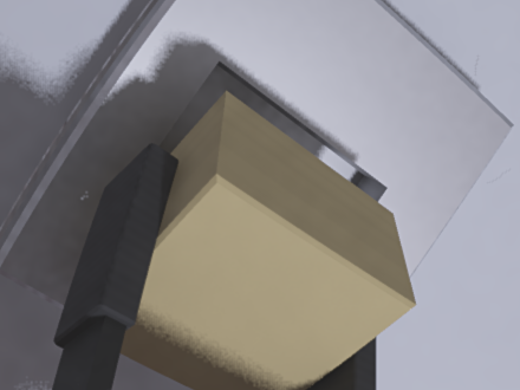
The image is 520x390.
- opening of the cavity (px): [243, 221]
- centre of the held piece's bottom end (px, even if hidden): [244, 223]
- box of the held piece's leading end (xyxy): [106, 93, 387, 322]
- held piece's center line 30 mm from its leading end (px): [242, 321]
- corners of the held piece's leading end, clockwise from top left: [227, 93], [387, 211], [260, 322], [106, 233]
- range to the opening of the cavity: 16.1 cm
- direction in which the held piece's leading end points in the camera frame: [-0.15, -0.58, 0.80]
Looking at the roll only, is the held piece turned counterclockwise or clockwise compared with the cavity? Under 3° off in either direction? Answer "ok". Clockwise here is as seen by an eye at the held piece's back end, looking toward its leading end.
ok
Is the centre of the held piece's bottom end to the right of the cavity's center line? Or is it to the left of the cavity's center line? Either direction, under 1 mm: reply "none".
left
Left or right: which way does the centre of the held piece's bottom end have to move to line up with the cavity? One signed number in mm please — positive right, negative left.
2
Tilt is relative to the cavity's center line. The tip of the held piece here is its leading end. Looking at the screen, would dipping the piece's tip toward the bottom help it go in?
Yes
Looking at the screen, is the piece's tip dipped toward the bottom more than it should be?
No
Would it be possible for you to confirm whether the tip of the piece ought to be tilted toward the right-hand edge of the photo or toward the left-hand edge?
It ought to be tilted toward the left-hand edge.
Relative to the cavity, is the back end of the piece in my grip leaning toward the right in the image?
No
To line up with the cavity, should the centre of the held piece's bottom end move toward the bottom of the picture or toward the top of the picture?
down
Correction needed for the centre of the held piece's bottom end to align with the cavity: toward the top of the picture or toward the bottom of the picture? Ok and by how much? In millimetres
down, 3 mm
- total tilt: 26.1°
